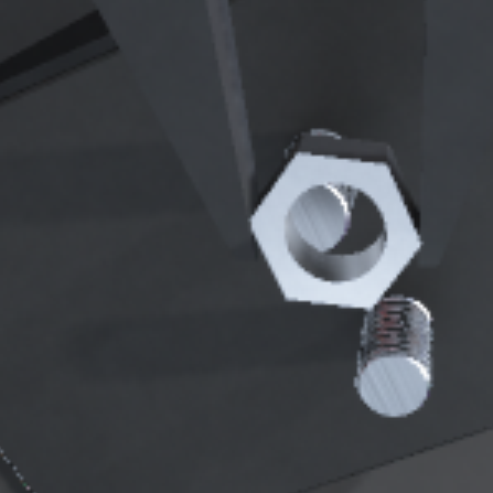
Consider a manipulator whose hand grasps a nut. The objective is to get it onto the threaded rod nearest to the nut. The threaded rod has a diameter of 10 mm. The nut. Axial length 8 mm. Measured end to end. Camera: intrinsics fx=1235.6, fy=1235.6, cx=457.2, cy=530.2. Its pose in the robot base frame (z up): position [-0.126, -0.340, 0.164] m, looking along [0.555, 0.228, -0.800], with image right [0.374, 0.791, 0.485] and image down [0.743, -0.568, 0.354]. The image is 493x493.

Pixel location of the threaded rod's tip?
(308, 218)

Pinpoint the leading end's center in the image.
(340, 208)

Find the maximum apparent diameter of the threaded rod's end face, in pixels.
81

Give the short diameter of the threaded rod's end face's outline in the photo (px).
74

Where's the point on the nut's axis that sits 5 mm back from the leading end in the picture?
(337, 223)

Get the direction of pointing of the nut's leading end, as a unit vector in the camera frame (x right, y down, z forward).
[-0.02, -0.53, 0.85]

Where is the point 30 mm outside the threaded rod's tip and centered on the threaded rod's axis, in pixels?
(280, 336)

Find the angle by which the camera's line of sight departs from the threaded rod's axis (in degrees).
24

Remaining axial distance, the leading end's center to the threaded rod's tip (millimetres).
9 mm

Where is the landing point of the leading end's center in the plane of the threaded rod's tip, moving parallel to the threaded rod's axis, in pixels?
(345, 180)

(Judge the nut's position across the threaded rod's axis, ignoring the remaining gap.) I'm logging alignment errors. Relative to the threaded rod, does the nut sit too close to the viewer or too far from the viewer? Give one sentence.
It sits too close to the viewer.

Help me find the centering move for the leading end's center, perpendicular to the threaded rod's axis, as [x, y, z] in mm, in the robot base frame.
[2.6, -5.2, -3.2]

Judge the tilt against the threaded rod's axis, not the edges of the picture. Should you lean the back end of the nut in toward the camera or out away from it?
away

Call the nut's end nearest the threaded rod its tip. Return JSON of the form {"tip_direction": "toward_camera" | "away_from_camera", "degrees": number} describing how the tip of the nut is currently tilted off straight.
{"tip_direction": "away_from_camera", "degrees": 5}

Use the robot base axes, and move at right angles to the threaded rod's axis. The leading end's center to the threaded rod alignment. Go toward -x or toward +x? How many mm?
3 mm +x

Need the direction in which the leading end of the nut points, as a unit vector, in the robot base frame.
[0.07, 0.48, -0.88]
